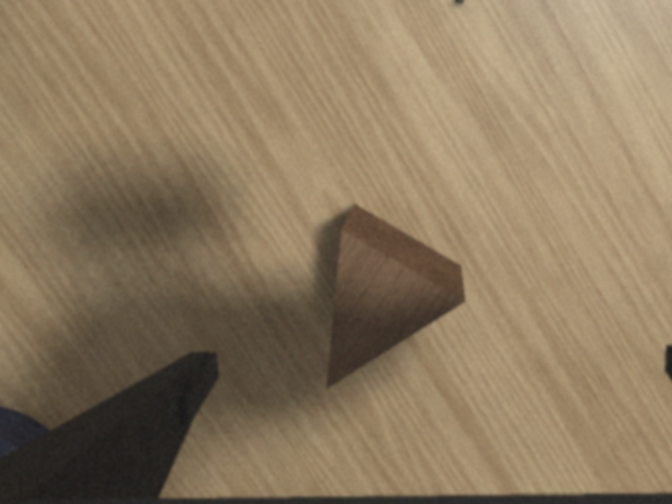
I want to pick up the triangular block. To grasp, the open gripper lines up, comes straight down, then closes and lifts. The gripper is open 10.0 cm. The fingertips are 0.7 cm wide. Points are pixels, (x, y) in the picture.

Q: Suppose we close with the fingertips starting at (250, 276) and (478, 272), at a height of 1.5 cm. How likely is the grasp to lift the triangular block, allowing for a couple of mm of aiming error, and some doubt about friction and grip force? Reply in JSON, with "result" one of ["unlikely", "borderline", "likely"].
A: {"result": "borderline"}
